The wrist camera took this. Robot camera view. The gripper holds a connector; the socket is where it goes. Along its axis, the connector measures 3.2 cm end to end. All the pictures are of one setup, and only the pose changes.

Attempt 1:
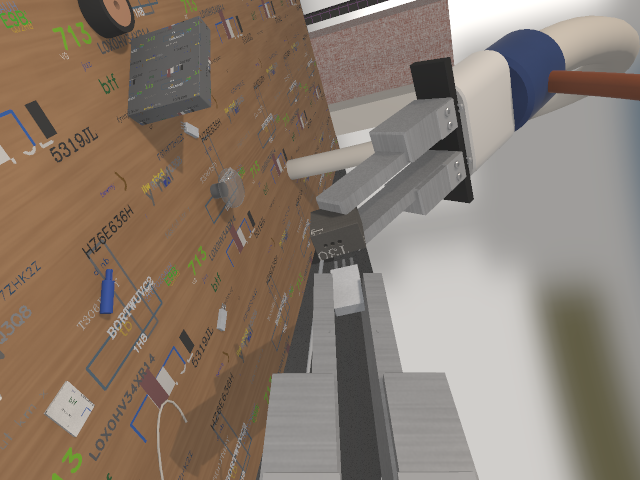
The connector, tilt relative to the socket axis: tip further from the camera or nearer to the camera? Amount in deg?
further, 0.5 degrees

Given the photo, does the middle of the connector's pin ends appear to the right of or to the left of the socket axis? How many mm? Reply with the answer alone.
right, 4 mm

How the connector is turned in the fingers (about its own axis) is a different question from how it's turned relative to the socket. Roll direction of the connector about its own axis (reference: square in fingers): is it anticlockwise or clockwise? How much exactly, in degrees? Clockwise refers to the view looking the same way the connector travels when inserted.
anticlockwise, 13.6 degrees

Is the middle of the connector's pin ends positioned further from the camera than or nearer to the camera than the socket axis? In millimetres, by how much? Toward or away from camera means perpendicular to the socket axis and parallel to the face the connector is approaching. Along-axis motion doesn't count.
nearer, 1 mm
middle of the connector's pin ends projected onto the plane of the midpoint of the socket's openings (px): [341, 241]

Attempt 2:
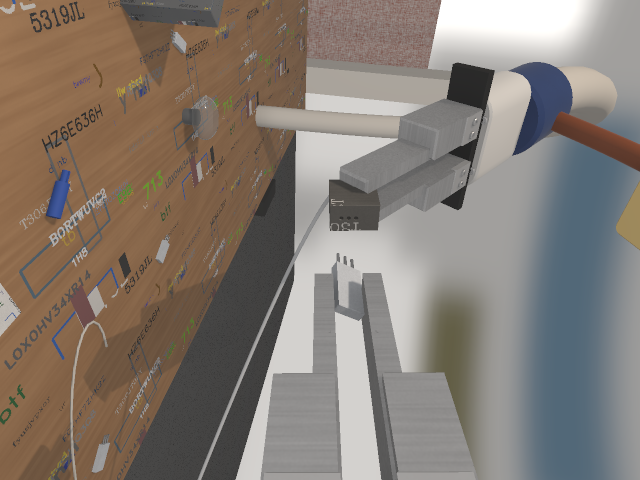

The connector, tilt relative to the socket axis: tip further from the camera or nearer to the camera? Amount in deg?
0.0 degrees

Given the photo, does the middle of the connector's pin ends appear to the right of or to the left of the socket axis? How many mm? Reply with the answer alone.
left, 3 mm

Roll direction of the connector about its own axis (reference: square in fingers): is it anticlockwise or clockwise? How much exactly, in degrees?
clockwise, 29.6 degrees

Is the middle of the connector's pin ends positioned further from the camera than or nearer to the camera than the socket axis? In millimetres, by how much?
further, 4 mm
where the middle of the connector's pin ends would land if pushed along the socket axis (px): [342, 225]

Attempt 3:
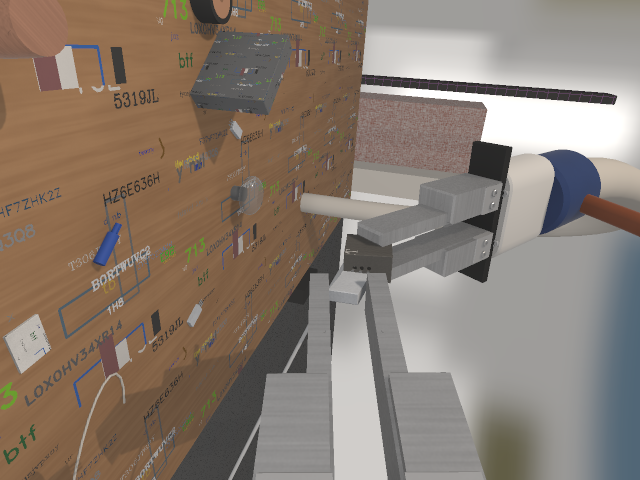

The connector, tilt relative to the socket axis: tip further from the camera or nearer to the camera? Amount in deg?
further, 10.5 degrees

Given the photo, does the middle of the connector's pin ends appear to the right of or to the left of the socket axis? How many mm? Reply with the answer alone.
0 mm

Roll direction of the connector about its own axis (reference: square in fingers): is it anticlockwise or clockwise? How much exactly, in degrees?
clockwise, 2.8 degrees

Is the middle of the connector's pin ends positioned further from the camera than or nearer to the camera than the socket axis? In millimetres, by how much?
nearer, 7 mm
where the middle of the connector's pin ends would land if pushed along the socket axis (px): [361, 255]

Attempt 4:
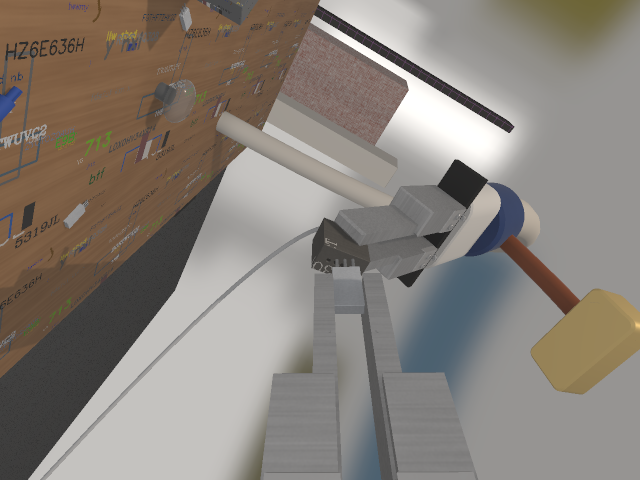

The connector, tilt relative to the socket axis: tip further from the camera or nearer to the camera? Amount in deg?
further, 0.2 degrees

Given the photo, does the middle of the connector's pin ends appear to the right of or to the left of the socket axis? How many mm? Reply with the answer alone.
right, 4 mm

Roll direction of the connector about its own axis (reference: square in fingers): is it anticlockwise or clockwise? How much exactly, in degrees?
0.0 degrees

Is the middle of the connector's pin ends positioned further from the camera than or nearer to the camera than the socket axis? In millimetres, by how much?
nearer, 6 mm
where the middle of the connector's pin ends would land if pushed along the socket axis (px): [344, 251]

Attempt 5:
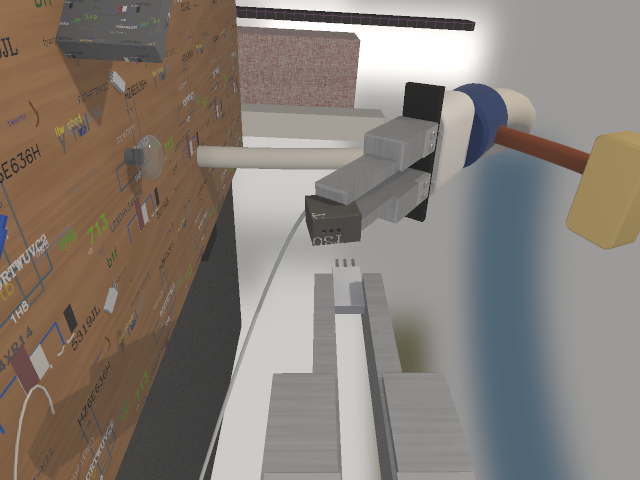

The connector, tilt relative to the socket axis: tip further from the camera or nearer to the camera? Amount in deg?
further, 3.4 degrees

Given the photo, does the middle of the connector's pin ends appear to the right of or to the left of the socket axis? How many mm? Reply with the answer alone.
right, 1 mm

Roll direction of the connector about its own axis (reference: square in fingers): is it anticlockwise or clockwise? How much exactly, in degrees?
0.0 degrees

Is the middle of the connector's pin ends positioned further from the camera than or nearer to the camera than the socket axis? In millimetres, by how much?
further, 5 mm
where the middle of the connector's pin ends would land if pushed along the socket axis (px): [336, 238]

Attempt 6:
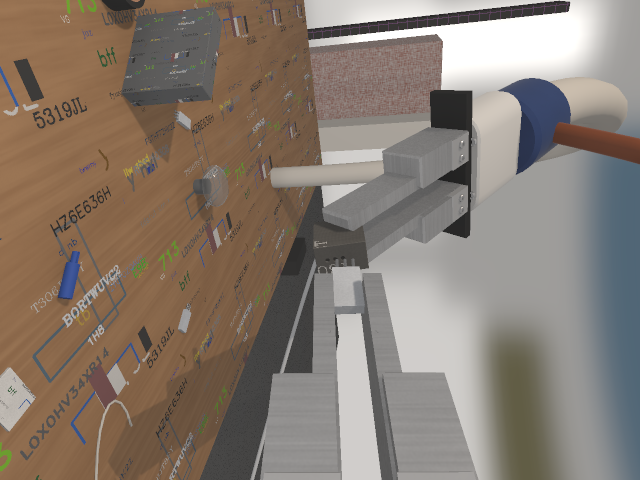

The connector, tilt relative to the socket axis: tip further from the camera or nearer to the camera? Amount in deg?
nearer, 2.1 degrees

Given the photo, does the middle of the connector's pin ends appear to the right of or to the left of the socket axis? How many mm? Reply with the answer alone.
right, 4 mm

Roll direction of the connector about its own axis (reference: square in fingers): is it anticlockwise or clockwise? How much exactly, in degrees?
anticlockwise, 1.9 degrees

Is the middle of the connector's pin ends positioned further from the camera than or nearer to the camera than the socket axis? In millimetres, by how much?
nearer, 2 mm
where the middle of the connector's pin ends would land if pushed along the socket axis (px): [344, 255]

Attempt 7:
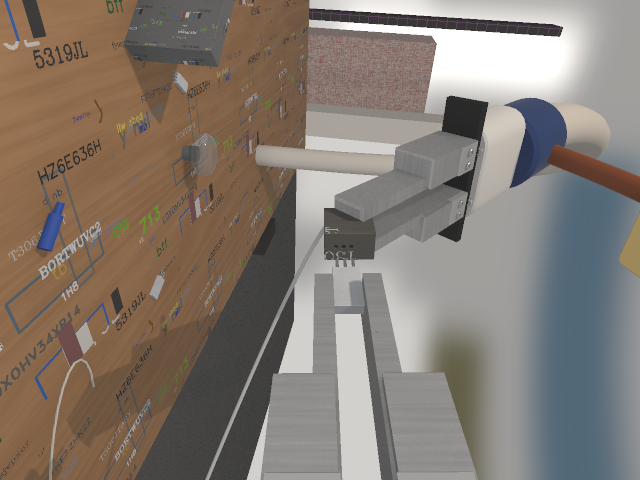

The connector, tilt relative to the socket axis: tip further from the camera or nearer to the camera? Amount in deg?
0.0 degrees

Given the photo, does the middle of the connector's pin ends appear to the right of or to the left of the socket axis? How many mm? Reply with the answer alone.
0 mm

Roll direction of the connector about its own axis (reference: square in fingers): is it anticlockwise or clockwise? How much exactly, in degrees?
0.0 degrees

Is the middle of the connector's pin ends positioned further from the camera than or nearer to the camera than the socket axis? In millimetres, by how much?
0 mm
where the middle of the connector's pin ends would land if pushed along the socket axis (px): [343, 246]

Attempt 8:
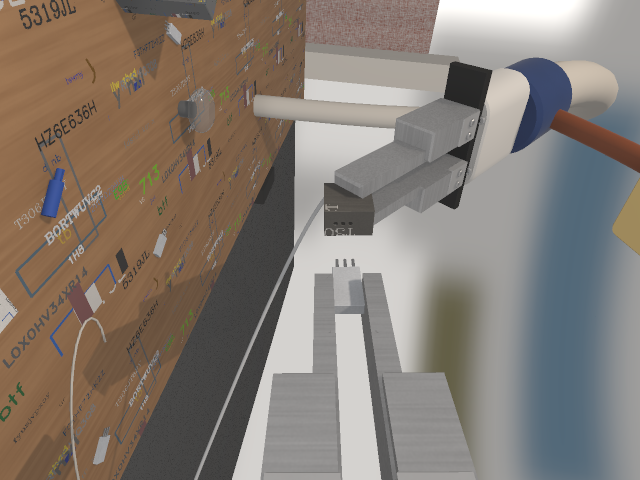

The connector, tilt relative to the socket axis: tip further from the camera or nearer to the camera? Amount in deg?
further, 7.5 degrees

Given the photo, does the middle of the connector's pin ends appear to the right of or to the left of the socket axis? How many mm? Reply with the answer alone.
0 mm

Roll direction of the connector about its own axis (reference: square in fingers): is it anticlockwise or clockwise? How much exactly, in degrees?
0.0 degrees

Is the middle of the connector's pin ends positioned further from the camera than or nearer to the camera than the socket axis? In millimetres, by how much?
further, 4 mm
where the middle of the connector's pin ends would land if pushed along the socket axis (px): [342, 229]
